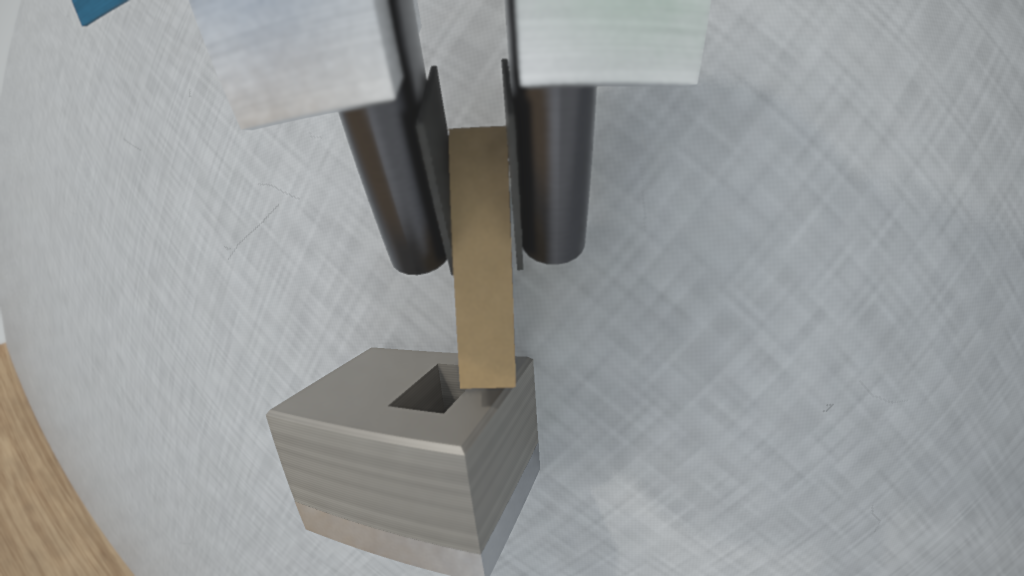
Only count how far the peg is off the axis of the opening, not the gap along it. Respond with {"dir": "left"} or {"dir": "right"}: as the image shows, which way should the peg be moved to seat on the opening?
{"dir": "left"}
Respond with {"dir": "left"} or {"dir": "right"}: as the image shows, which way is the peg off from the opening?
{"dir": "right"}
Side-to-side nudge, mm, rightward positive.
-11.0 mm
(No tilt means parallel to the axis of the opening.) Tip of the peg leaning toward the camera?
Yes
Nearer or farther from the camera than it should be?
nearer
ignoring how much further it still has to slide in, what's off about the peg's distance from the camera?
it's too close
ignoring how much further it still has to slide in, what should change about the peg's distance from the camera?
make it farther
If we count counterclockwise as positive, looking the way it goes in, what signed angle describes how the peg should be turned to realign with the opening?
-18°
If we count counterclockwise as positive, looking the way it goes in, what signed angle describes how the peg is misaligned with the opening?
18°
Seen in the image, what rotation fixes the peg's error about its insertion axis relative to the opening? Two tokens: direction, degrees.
clockwise 18
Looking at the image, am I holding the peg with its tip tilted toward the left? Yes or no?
Yes
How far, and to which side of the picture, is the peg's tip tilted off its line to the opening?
3° to the left
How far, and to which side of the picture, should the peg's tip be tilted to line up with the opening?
3° to the right
